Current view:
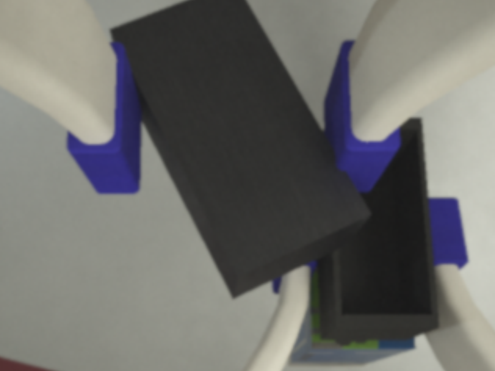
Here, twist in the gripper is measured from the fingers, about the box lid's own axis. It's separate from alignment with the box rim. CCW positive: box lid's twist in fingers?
+26°
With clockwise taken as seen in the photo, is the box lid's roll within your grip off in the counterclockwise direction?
Yes
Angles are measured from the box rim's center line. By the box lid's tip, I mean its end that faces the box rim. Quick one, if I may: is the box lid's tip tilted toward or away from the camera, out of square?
Toward
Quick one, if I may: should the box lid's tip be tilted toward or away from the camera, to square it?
Away
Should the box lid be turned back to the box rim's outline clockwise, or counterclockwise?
clockwise
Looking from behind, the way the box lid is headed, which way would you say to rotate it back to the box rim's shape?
Clockwise.
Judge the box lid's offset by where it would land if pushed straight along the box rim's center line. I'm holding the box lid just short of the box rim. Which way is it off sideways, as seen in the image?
Left.
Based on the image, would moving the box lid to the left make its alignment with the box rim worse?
Yes
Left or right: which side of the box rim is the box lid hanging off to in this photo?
left
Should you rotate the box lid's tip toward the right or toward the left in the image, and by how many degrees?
Toward the right, 3°
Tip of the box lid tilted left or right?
Left
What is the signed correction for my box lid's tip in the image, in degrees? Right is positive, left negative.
3°
